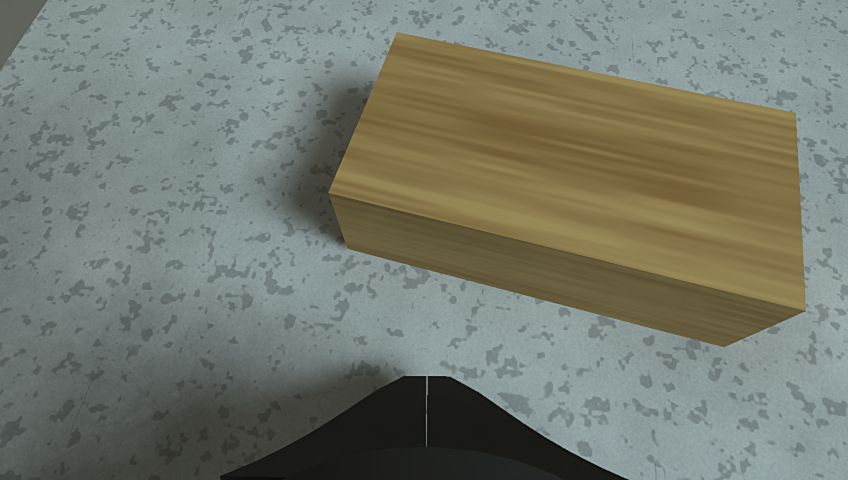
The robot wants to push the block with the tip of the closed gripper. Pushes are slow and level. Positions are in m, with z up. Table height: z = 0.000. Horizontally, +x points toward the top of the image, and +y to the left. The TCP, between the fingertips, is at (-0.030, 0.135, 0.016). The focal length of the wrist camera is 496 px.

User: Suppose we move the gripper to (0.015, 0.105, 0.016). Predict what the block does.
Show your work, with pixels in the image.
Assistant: The push goes from (426, 385) to (530, 222).
In the image, it goes mostly up.
The center of mass is at (556, 185).
The push's line passes through the center of mass.
Pushing up, through the center of mass, slides it with almost no turn.
Answer: It slides along with almost no turn.

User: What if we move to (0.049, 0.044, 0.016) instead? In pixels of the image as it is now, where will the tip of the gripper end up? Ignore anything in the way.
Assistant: (712, 126)

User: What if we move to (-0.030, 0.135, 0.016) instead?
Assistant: (426, 382)
